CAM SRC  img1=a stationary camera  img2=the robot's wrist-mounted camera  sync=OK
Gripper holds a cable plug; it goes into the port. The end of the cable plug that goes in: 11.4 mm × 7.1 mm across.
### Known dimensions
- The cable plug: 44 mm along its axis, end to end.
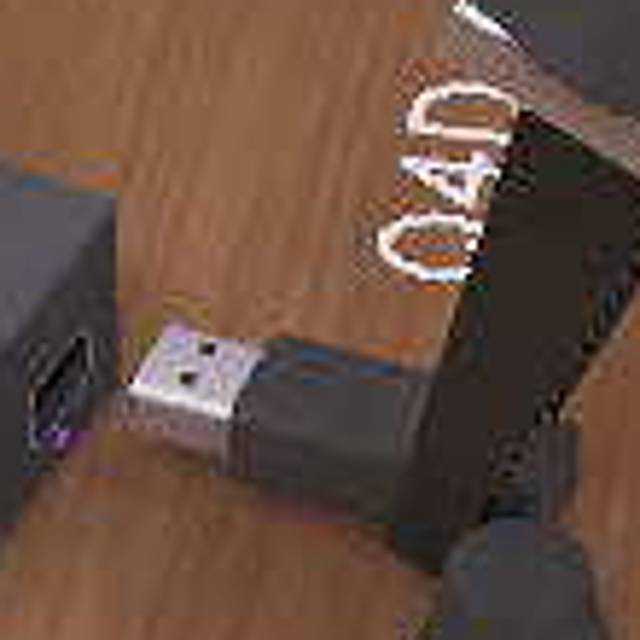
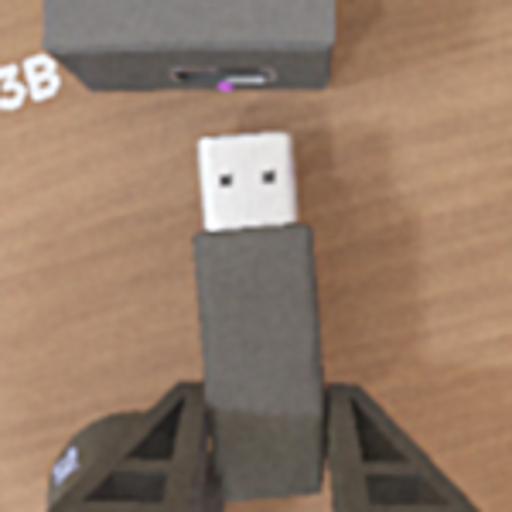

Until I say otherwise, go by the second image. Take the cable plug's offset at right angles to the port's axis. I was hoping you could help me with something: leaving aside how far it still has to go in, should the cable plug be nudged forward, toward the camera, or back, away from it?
back
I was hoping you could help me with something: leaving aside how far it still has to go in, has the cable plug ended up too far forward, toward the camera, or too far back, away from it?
forward
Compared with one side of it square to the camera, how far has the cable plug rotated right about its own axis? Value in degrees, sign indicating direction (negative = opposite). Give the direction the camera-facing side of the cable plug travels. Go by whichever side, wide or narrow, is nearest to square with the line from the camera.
-1
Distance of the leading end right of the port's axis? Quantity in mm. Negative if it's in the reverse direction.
3
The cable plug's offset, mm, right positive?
3 mm
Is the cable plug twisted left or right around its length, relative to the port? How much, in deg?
Right, 2°
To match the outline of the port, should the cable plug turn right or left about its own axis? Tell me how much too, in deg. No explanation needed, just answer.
Left, 2°
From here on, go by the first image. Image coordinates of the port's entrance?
x=59, y=389
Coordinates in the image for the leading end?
x=148, y=377
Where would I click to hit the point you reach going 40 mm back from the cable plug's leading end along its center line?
x=525, y=481
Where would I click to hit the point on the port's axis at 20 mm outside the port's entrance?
x=236, y=450
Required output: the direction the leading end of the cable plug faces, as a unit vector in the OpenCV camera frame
[-0.92, -0.26, 0.28]
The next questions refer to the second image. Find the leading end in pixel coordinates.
x=244, y=139
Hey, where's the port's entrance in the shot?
x=222, y=75
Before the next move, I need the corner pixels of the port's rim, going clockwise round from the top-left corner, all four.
x=171, y=69, x=269, y=68, x=271, y=81, x=178, y=81
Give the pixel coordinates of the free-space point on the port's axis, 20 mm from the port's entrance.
x=220, y=232
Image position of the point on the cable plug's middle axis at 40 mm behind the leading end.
x=271, y=463
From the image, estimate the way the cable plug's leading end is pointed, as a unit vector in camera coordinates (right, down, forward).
[-0.08, -0.98, -0.19]
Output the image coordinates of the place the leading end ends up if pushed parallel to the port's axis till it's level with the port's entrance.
x=245, y=70
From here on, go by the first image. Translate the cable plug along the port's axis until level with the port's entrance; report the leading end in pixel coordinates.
x=72, y=351
